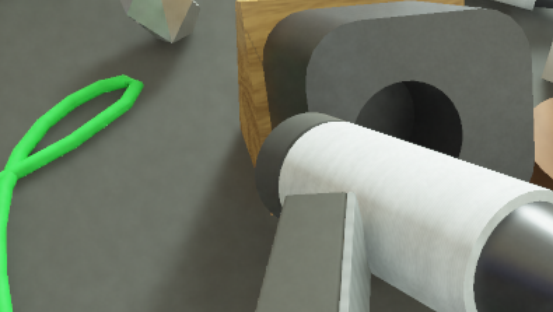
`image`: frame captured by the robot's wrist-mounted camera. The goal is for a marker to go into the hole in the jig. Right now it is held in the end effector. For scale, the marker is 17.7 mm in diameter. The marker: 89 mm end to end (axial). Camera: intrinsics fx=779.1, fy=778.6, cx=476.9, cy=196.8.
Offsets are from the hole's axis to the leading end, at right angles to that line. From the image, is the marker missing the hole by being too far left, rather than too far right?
Yes

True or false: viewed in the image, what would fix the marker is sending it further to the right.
True

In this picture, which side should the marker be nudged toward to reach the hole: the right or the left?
It should be nudged toward the right.

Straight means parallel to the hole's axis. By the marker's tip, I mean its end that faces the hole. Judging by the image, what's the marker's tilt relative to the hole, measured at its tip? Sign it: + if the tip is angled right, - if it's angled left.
-13°

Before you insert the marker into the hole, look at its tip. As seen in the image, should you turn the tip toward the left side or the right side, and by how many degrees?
The right side, 13 degrees
